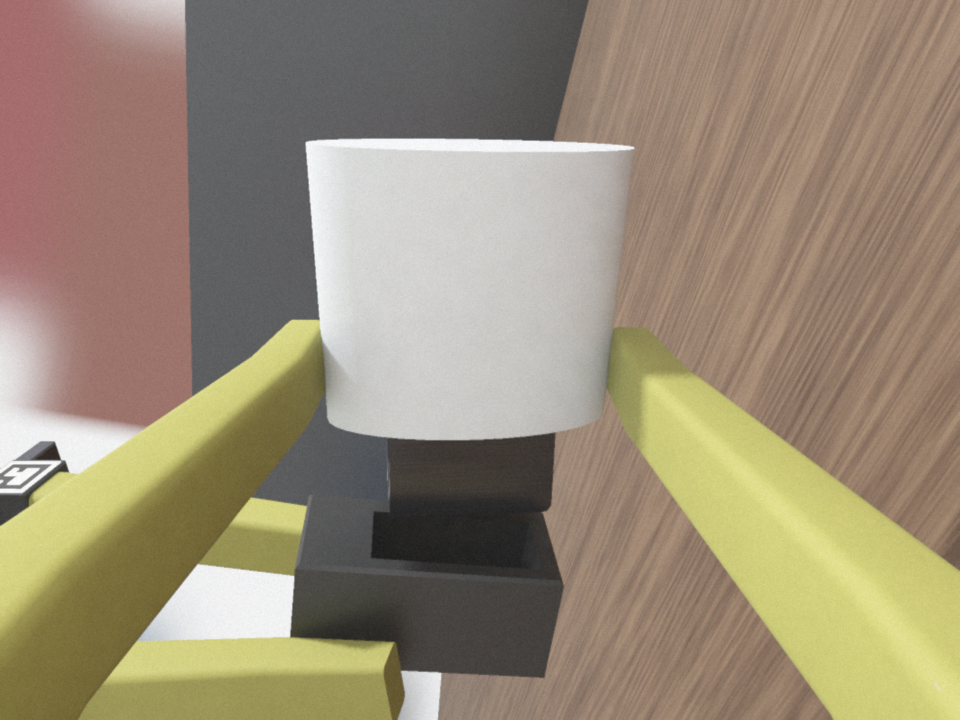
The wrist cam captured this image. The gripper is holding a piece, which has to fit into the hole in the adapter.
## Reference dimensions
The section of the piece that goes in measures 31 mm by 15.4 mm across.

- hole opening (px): x=454, y=539
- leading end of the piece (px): x=466, y=497
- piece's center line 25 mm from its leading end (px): x=469, y=379
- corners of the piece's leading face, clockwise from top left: x=390, y=483, x=531, y=477, x=546, y=511, x=393, y=519
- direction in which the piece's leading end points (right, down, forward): [-0.02, 0.95, 0.32]
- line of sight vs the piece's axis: 62 degrees
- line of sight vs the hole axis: 57 degrees
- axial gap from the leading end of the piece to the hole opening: 4 mm
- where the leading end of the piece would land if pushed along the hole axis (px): x=463, y=514

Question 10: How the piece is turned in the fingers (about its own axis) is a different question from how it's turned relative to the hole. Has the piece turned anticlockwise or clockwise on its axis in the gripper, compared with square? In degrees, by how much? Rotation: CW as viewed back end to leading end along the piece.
8 degrees anticlockwise

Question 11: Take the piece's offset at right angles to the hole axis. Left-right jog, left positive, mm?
1 mm

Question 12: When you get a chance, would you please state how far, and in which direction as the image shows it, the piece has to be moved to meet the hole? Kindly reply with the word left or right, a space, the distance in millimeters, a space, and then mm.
left 1 mm

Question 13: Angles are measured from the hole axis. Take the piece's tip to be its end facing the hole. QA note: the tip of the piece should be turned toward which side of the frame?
Left

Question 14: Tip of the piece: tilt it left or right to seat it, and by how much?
Left by 7°

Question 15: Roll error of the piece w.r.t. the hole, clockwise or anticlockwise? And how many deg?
3 degrees anticlockwise

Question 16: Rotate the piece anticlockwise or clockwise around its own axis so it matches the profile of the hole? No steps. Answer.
clockwise

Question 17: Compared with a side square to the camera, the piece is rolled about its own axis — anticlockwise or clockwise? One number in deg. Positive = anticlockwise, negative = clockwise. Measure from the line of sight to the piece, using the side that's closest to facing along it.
8

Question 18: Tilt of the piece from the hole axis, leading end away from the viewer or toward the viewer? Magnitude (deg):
2 degrees toward

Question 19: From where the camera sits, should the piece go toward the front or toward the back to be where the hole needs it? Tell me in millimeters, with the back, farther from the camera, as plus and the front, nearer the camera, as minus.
-9 mm
